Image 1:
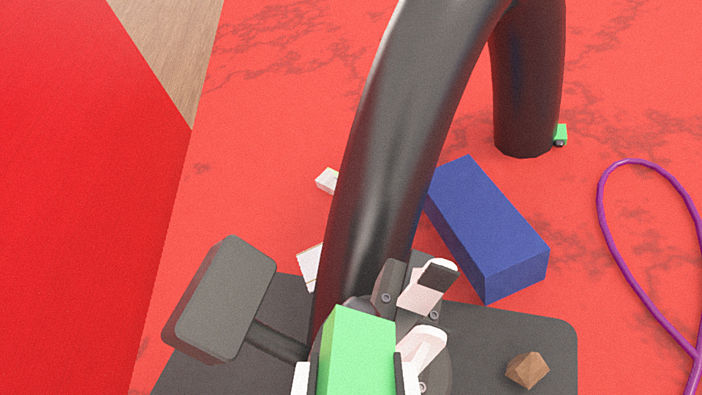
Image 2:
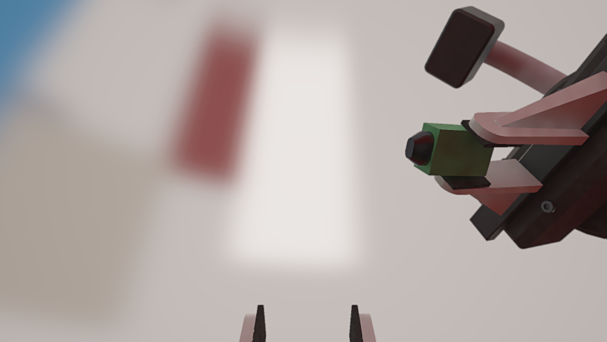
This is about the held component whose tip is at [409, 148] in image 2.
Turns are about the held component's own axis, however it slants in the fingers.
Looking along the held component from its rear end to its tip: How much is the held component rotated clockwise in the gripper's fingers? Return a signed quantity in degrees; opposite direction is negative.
23
